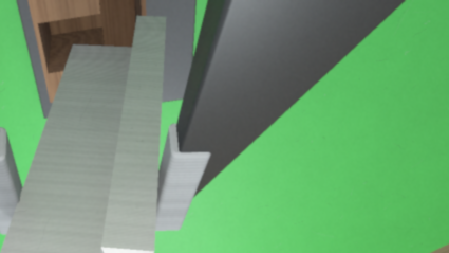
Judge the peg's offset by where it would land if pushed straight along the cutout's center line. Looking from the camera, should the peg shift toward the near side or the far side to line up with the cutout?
Near side
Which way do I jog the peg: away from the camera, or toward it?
toward
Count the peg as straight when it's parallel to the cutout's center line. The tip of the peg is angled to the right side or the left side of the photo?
It is angled to the right side.
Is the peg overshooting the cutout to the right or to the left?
right
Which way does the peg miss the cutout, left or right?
right
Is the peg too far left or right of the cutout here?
right
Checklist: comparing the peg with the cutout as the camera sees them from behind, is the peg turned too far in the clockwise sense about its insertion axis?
Yes
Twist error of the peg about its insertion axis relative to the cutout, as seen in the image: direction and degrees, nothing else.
clockwise 7°
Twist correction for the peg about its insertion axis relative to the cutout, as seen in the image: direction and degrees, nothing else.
counterclockwise 7°
